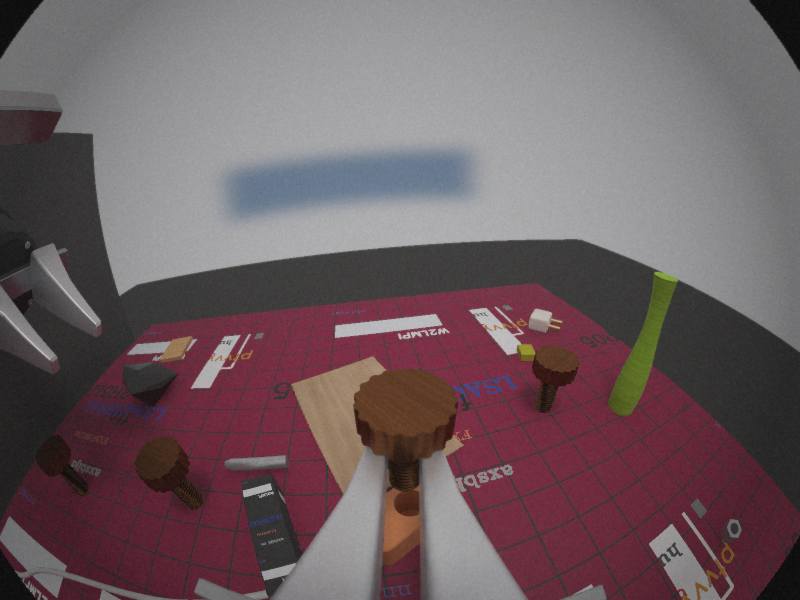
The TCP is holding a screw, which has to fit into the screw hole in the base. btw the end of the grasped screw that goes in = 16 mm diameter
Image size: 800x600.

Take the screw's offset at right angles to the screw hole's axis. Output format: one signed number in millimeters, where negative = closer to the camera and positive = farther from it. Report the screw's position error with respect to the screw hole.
1.3

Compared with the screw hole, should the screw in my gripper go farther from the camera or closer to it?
It should go closer to the camera.

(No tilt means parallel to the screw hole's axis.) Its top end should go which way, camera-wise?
Toward the camera.

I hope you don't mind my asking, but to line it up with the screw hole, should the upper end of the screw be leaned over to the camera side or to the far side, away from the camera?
Camera side

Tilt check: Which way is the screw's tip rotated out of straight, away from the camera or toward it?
The tip is rotated 2° toward the camera.

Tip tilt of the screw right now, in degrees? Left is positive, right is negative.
+2°

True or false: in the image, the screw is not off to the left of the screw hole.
False

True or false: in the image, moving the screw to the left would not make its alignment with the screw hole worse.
False

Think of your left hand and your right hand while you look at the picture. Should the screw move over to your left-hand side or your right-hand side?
It should move over to the right-hand side.
